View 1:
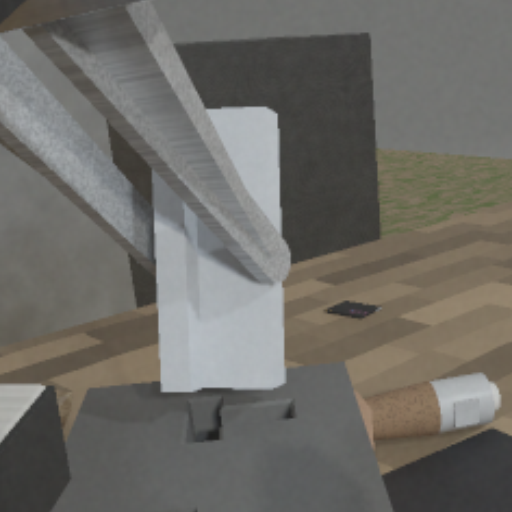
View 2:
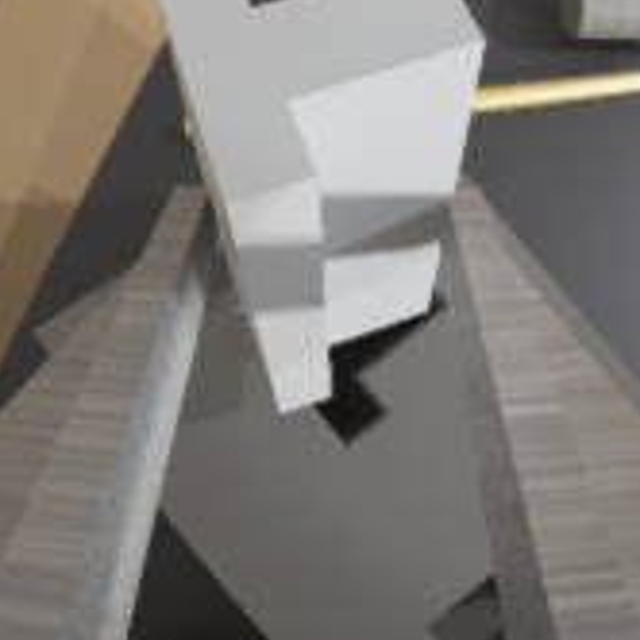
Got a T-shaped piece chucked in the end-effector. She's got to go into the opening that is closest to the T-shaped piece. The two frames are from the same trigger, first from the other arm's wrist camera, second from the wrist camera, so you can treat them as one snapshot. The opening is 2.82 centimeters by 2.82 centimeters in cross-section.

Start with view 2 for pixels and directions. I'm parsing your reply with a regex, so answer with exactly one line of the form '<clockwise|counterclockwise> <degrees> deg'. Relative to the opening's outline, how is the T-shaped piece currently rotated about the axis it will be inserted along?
clockwise 19 deg
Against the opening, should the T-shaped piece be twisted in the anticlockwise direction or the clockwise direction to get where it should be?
anticlockwise
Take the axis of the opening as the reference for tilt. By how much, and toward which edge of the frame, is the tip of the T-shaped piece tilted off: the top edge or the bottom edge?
14° toward the bottom edge
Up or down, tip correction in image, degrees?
Up 14°
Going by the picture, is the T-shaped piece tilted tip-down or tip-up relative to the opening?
tip-down
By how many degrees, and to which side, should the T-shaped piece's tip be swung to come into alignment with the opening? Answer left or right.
6 degrees, left
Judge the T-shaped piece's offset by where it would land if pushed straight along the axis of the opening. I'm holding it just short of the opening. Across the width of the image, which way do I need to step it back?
To the right.
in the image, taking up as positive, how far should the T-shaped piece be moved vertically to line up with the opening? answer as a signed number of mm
-2.9 mm
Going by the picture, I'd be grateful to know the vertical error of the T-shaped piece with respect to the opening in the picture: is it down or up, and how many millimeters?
Up, 2.9 mm
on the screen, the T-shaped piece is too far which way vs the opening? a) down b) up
b
